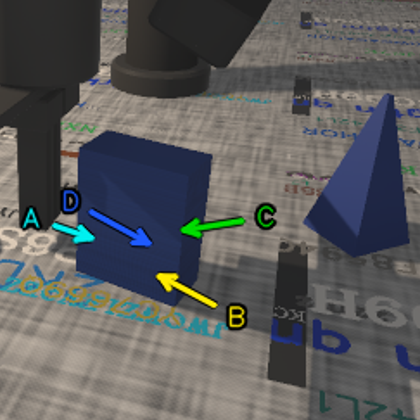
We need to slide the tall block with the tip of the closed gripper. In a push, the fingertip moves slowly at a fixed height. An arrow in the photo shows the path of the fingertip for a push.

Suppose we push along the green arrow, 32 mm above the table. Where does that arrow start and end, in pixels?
From [241, 221] to [184, 230]

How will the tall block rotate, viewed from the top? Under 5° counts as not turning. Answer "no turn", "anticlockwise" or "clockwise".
clockwise
